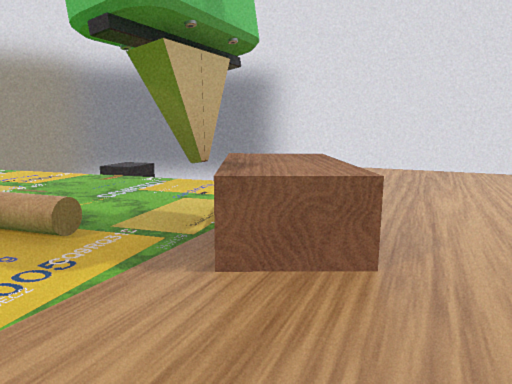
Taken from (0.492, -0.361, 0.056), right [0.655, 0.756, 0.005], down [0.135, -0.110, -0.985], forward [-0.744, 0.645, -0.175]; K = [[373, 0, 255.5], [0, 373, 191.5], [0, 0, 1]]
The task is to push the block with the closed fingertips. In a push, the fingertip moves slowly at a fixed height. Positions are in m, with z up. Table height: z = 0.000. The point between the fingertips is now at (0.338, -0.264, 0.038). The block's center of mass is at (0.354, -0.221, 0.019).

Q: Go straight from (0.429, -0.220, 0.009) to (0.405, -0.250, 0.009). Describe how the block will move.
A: It slides, and turns clockwise by about 20° (seen from above).
